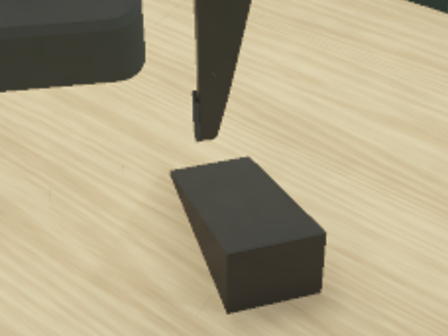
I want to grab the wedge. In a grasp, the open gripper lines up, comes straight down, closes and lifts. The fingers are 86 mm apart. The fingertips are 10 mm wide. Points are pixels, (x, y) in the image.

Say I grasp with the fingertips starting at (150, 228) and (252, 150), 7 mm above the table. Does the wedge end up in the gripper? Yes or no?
No
